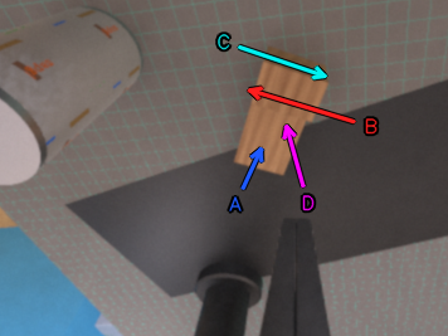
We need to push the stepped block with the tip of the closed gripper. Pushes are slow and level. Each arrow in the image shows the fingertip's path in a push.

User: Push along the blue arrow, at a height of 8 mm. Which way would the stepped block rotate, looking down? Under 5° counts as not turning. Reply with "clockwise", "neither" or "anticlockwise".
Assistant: neither

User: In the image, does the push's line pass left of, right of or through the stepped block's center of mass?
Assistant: Through it

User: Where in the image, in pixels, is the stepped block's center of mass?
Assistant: (280, 107)

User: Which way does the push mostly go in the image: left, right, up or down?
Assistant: up
